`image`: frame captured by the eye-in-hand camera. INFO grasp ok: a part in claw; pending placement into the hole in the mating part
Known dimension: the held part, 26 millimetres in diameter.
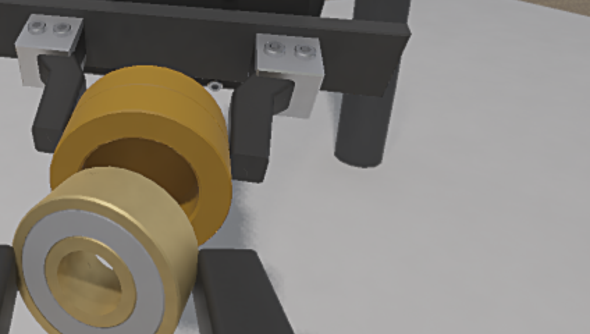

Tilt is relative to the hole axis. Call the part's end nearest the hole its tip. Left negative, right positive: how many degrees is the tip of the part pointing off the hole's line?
15°
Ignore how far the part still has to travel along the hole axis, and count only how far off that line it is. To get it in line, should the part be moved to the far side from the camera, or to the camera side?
To the far side from the camera, 11.8 mm.
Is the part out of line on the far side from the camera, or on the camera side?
On the camera side, 11.8 mm.
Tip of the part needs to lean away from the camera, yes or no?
No
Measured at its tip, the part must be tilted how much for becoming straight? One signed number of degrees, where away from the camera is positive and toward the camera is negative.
-10°
